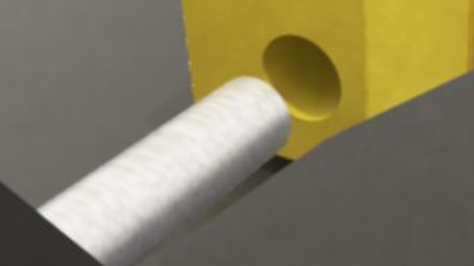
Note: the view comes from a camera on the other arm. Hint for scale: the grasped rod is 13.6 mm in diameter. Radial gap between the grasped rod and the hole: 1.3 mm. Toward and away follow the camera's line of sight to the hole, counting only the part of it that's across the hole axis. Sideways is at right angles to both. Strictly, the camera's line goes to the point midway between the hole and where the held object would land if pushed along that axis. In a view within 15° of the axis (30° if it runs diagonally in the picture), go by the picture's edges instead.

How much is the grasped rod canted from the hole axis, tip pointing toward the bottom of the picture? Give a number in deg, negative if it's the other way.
1

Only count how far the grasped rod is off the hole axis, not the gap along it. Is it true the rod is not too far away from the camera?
Yes

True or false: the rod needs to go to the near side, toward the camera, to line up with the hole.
False

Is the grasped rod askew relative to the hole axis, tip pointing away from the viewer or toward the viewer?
Away

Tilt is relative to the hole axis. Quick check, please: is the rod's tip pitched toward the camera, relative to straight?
No
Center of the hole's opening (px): [300, 78]
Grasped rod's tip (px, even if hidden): [257, 113]
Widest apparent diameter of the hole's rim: 95 px
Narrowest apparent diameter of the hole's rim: 69 px
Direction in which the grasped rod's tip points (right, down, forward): [0.44, -0.44, 0.79]
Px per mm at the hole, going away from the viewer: 4.3
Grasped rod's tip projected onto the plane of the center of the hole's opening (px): [308, 74]
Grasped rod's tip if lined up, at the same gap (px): [250, 117]
